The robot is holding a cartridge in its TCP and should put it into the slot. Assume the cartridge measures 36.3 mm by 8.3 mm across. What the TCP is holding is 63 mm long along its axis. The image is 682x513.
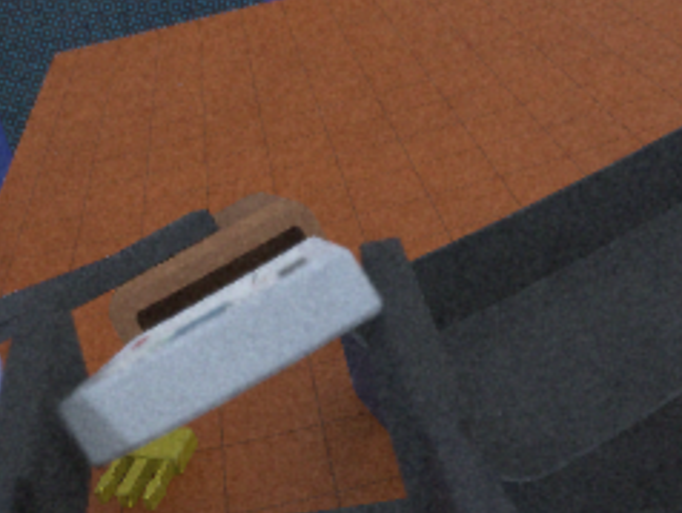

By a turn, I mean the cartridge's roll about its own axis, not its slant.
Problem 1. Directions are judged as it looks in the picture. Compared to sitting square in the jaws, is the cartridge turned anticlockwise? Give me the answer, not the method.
Yes
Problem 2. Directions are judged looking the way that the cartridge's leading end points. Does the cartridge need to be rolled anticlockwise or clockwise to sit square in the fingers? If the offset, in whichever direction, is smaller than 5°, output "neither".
Clockwise
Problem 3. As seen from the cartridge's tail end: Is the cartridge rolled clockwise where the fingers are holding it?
No
